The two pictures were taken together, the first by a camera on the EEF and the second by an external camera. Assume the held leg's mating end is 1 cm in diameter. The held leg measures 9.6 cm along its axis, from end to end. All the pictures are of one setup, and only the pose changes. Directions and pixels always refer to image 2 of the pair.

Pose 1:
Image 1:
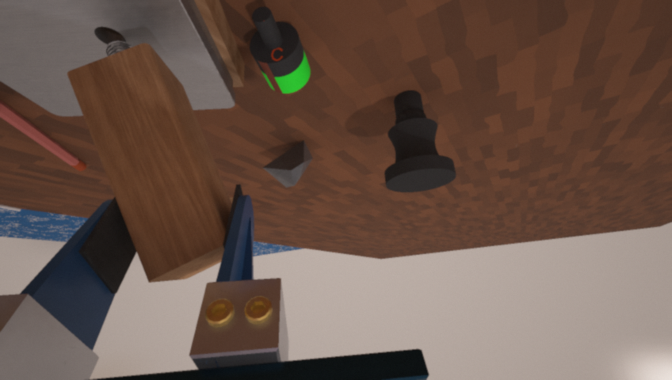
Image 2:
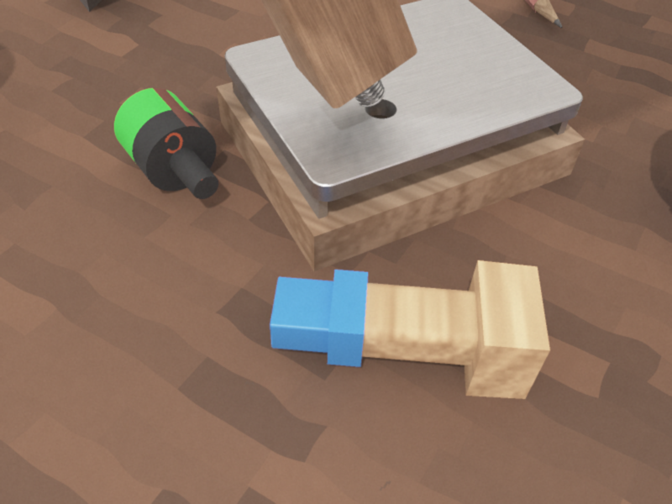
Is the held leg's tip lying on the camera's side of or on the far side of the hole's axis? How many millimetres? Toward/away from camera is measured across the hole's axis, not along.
far side, 1.0 mm
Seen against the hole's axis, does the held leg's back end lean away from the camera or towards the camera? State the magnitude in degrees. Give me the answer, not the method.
towards, 9 deg
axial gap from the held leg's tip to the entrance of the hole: 3.9 mm

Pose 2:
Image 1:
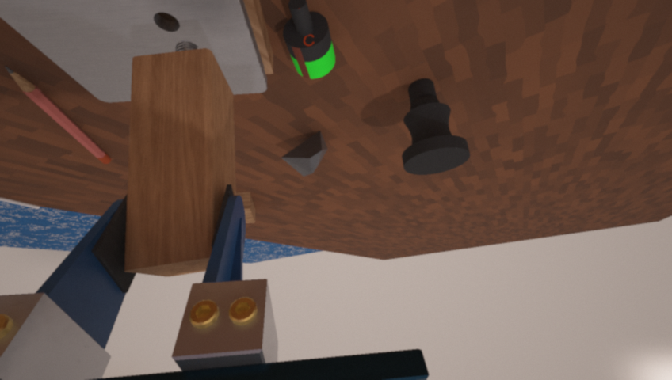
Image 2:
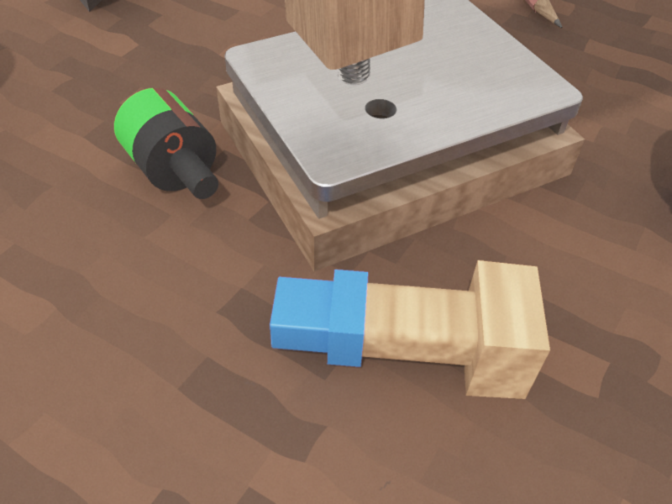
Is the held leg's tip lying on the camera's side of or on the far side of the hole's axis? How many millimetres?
camera's side, 4.4 mm
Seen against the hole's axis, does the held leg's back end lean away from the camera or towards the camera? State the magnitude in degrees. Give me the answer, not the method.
towards, 2 deg
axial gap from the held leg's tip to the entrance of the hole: 14.7 mm
